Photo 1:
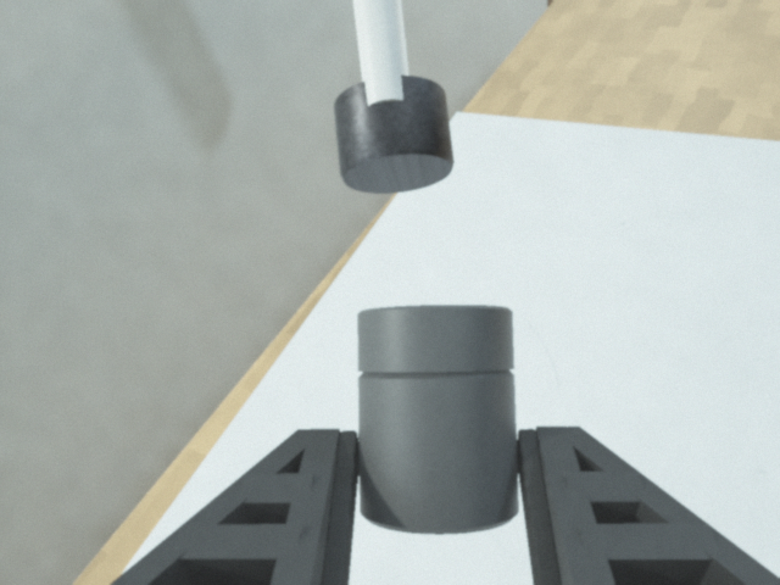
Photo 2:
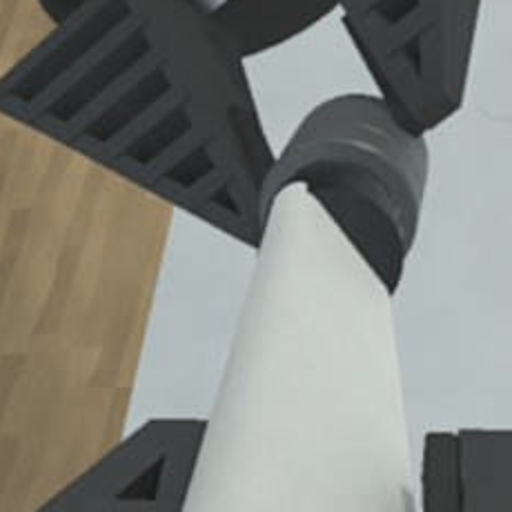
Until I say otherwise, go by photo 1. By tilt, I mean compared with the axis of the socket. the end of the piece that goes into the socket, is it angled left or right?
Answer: right
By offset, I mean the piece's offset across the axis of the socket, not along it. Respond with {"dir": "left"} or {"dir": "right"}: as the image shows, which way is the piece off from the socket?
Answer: {"dir": "left"}
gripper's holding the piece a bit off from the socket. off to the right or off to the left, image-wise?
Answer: to the left
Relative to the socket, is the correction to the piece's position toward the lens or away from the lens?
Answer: Away from the lens
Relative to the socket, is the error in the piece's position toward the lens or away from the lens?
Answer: Toward the lens
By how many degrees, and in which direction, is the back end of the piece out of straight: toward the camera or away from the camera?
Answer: 4°, away from the camera
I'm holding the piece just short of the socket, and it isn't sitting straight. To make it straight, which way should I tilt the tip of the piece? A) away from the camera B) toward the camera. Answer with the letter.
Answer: A
